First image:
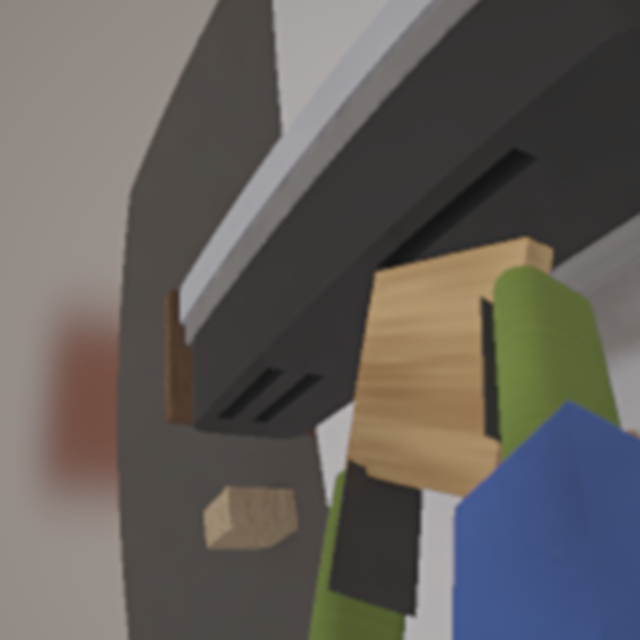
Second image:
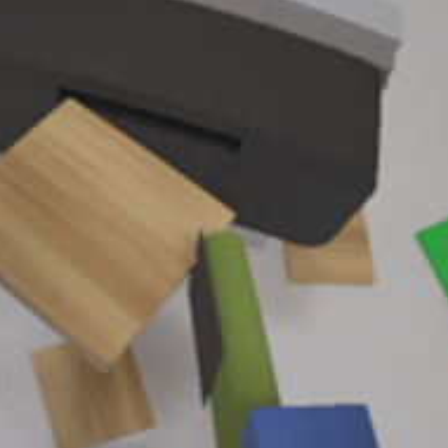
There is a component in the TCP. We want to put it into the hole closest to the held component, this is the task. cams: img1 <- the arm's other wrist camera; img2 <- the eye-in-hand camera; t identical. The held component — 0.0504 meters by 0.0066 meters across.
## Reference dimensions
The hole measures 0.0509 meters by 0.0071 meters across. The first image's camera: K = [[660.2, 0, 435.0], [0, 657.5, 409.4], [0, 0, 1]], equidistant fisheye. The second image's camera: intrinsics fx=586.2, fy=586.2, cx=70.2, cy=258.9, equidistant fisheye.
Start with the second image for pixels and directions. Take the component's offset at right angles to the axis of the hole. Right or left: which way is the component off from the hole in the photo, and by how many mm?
Right, 3.1 mm
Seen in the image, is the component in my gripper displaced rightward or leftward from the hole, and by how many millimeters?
Rightward, 3.1 mm
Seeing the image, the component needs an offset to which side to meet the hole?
The left
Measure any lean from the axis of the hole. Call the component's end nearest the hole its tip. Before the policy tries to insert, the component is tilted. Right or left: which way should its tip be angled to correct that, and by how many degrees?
Left, 22.2 degrees
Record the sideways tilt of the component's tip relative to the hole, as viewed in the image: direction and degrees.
Right, 22.2°
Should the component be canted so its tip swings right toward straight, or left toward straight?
Left
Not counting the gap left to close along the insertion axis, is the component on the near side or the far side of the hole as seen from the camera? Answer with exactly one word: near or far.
near
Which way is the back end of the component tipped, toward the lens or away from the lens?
Toward the lens
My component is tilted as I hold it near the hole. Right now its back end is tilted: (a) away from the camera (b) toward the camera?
b
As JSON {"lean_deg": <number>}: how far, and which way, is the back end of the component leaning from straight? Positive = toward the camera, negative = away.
{"lean_deg": 2.8}
